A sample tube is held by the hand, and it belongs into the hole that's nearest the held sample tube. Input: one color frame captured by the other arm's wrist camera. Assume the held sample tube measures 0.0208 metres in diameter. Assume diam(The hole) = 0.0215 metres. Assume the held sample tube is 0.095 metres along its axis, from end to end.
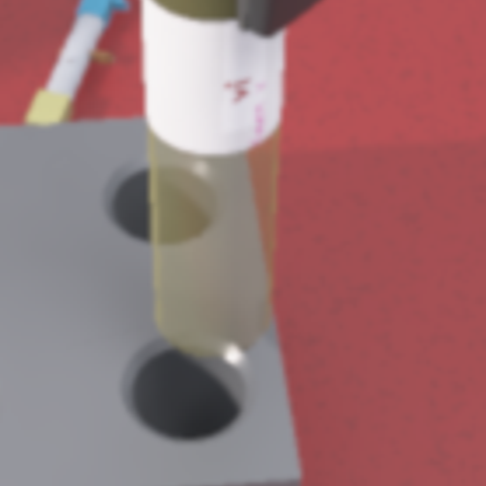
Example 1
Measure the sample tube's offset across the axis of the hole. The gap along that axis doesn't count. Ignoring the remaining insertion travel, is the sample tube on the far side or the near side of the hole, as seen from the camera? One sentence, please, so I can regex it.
It is on the far side.
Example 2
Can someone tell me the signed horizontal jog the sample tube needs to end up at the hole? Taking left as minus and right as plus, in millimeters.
-4 mm
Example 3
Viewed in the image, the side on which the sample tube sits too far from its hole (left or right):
Right
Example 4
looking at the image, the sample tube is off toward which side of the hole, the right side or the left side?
the right side
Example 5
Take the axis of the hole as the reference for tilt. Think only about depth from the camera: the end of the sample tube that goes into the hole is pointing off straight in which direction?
Toward the camera
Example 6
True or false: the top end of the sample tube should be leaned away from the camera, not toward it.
False
